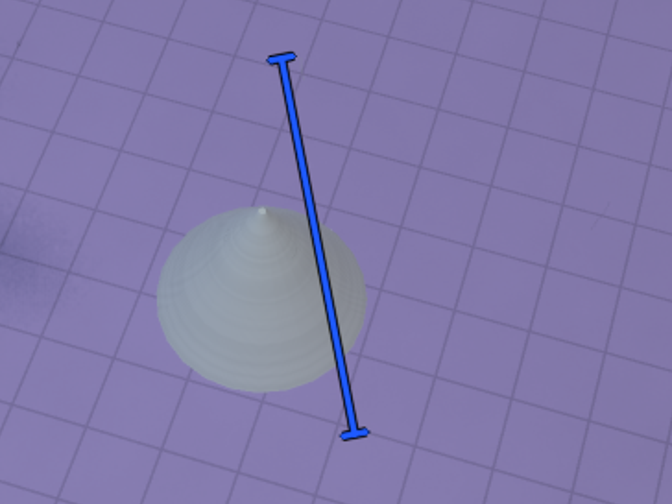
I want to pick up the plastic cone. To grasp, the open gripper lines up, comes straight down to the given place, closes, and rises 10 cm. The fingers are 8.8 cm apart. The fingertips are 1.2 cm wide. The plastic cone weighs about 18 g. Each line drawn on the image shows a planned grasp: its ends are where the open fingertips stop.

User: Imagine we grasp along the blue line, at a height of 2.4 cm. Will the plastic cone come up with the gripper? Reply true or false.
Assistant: false
